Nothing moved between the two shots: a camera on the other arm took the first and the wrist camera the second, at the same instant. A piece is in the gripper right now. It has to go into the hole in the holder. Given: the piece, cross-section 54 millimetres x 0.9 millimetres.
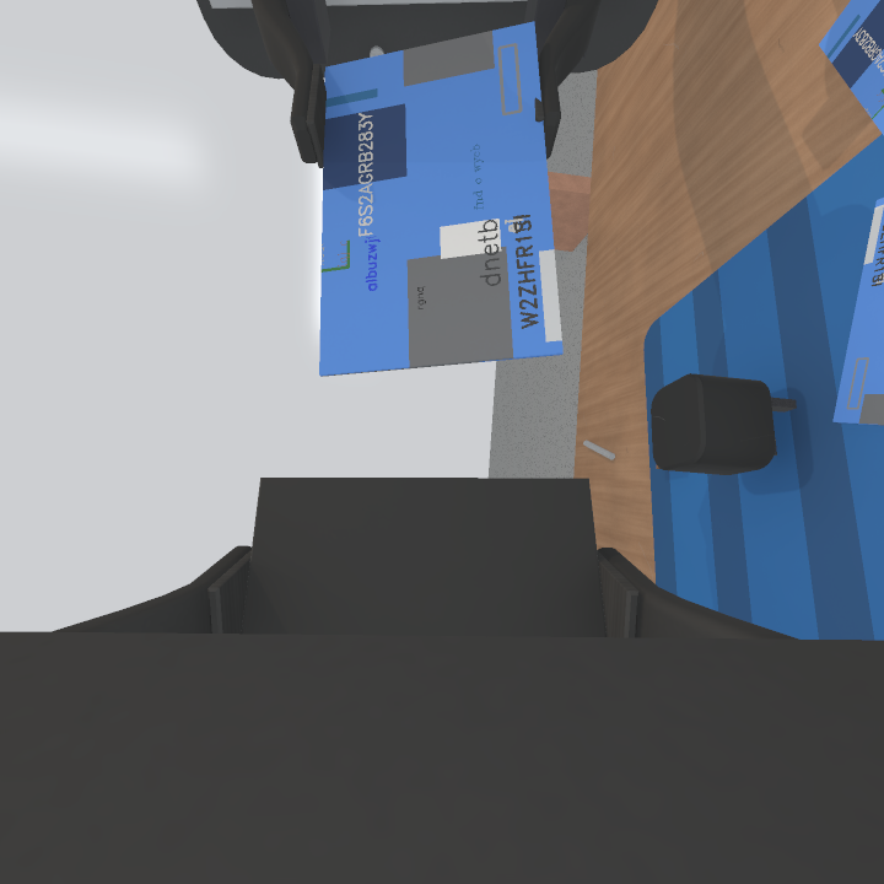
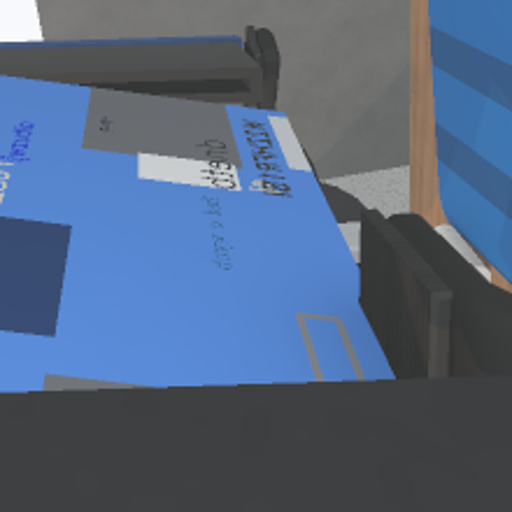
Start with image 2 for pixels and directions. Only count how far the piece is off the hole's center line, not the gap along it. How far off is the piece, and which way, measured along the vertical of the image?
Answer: 5 mm toward the top

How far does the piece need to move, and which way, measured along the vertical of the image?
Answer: 5 mm toward the bottom

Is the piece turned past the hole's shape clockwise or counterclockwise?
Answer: clockwise

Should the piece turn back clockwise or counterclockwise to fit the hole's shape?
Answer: counterclockwise

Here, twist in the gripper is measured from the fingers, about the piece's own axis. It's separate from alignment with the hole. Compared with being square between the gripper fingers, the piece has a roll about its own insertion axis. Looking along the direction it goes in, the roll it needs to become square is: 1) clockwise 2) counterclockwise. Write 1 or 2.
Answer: 2

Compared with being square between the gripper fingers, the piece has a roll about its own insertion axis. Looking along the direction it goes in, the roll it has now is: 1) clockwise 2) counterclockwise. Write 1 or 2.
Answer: 1

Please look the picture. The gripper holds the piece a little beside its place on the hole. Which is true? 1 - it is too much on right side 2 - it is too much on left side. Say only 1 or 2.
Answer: 1

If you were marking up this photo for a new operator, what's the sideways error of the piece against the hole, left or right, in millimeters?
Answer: Right, 2 mm

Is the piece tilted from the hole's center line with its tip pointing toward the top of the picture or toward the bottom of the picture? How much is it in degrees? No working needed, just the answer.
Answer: up, 8°

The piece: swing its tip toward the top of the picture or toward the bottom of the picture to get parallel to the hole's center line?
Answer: down

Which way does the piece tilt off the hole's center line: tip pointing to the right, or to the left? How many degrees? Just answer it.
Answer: right, 1°

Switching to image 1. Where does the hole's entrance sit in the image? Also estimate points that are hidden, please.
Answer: (423, 482)

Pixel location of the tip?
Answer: (435, 365)

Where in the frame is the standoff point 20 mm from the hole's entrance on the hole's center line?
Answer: (424, 387)

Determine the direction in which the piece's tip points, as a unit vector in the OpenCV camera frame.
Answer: [0.02, 0.98, -0.18]

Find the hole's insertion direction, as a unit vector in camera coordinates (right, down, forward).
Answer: [-0.01, 0.95, -0.31]

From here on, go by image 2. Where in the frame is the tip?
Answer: (125, 93)

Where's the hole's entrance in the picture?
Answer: (112, 89)

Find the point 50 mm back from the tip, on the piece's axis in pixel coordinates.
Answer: (119, 241)

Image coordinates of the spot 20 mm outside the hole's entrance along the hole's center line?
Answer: (112, 111)

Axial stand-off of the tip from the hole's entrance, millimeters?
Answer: 28 mm

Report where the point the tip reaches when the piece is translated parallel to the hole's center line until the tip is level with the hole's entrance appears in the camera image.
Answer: (123, 66)

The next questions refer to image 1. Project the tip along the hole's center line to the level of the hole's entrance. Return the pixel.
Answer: (435, 488)
